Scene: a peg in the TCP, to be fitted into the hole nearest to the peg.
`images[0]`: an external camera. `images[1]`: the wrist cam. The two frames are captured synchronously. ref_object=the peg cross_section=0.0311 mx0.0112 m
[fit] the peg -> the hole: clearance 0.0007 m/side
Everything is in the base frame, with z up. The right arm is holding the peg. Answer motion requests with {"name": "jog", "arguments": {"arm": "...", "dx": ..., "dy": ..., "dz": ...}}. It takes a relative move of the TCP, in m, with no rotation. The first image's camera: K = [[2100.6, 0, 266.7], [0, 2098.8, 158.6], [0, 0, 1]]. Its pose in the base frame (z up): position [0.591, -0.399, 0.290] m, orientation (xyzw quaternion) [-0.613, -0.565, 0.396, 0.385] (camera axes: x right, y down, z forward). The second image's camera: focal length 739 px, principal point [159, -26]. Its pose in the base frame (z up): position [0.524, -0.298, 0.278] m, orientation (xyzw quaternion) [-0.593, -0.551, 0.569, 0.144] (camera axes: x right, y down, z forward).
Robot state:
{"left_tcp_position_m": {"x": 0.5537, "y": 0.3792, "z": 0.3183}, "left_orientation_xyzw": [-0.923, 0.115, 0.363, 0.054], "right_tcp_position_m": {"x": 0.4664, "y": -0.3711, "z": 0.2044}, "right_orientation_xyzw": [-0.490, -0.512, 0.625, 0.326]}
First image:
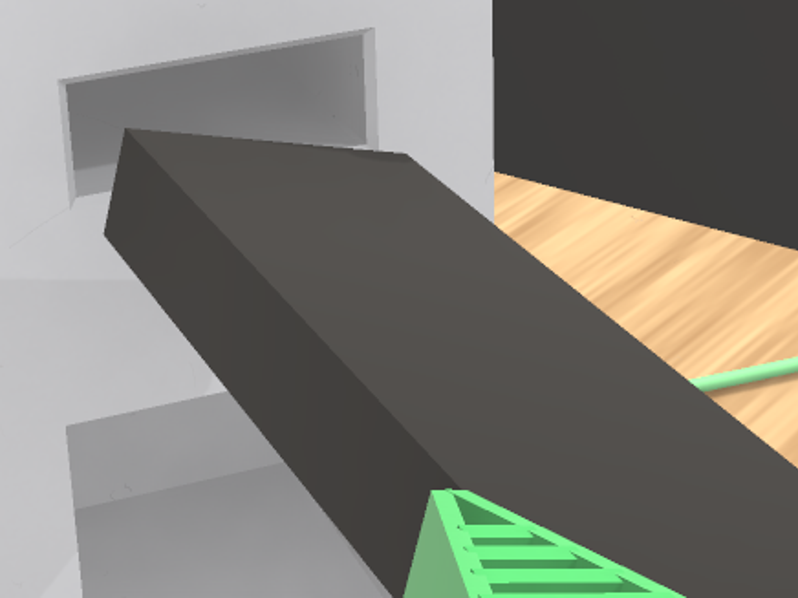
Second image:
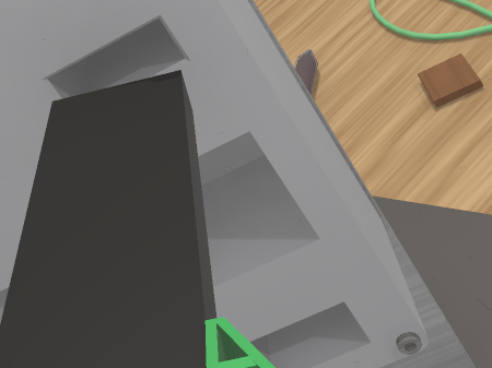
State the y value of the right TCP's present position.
-0.3711
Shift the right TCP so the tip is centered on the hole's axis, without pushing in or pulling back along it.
{"name": "jog", "arguments": {"arm": "right", "dx": 0.0000, "dy": 0.0000, "dz": 0.0045}}
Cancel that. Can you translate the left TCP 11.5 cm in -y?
{"name": "jog", "arguments": {"arm": "left", "dx": 0.0000, "dy": -0.1150, "dz": 0.0000}}
